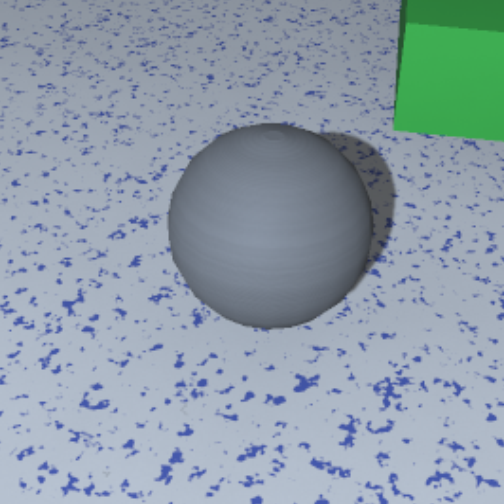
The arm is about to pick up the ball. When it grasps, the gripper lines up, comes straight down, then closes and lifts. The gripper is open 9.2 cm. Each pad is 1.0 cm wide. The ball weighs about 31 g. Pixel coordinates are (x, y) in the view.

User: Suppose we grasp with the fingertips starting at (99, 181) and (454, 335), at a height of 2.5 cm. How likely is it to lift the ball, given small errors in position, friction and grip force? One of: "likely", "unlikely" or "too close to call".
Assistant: too close to call
